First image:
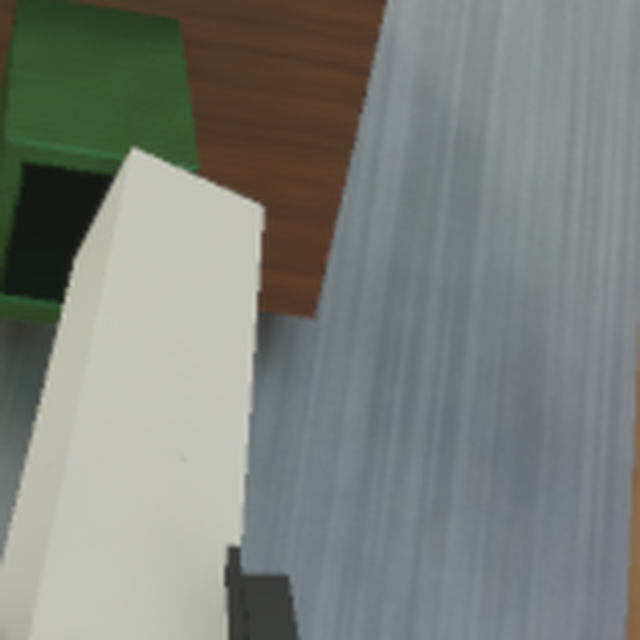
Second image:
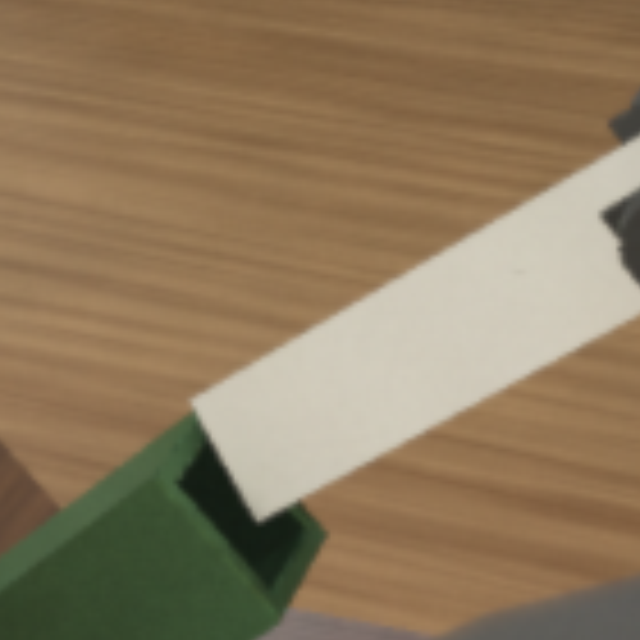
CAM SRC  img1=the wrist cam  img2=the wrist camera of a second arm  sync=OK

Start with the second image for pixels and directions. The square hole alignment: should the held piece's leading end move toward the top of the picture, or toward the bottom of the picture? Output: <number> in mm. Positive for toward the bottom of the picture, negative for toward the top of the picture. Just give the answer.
+4.5
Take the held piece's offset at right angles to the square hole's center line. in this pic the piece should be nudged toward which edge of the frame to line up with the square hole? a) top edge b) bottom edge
b
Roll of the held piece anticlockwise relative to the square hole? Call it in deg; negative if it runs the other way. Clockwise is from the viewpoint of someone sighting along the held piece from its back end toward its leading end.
-14
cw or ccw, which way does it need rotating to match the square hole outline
ccw
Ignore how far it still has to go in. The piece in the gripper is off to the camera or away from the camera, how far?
Away from the camera, 7.0 mm.
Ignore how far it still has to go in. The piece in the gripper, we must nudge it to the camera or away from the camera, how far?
To the camera, 7.0 mm.
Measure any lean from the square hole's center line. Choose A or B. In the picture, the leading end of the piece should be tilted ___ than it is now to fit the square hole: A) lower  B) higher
A
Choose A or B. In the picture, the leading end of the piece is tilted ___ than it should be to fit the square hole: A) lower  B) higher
B
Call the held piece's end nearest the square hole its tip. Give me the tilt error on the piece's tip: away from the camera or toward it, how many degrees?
Away from the camera, 6°
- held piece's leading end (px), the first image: x=168, y=233
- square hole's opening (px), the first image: x=84, y=242
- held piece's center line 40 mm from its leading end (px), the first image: x=122, y=523
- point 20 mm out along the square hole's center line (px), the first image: x=84, y=357
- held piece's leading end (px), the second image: x=257, y=442
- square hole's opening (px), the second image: x=246, y=505
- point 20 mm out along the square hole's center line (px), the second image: x=391, y=399
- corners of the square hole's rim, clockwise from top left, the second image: x=220, y=423, x=309, y=526, x=273, y=590, x=178, y=483
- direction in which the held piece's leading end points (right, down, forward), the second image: [-0.75, 0.45, 0.49]
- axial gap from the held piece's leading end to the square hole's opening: 1.6 mm
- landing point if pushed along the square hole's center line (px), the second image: x=246, y=450
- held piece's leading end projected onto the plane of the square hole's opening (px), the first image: x=167, y=225
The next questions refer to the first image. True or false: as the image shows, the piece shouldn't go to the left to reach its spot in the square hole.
False
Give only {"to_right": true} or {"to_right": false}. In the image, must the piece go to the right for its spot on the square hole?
{"to_right": false}
